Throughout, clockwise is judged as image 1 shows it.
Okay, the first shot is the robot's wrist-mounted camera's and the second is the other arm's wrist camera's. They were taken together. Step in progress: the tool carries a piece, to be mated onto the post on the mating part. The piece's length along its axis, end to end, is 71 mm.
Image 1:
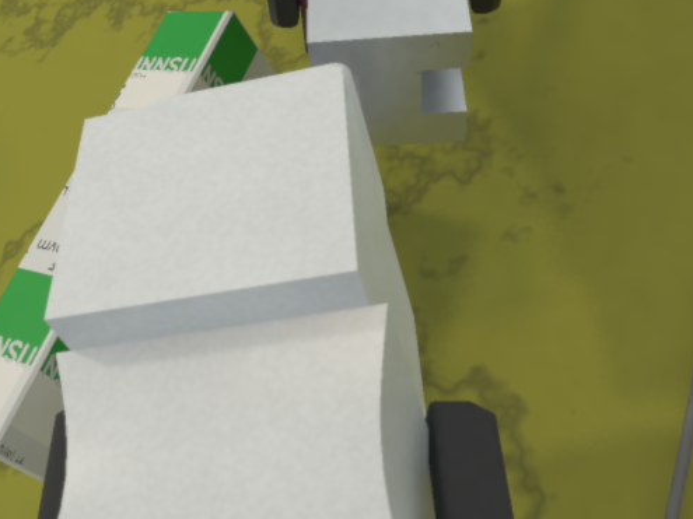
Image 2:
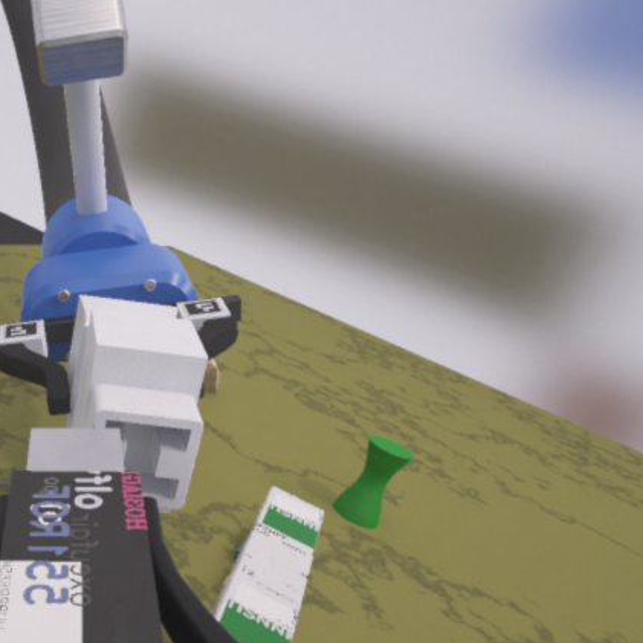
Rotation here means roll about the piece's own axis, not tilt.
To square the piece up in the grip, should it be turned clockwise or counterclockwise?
clockwise

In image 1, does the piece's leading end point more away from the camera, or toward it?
away

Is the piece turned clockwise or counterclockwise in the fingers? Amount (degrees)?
15 degrees counterclockwise
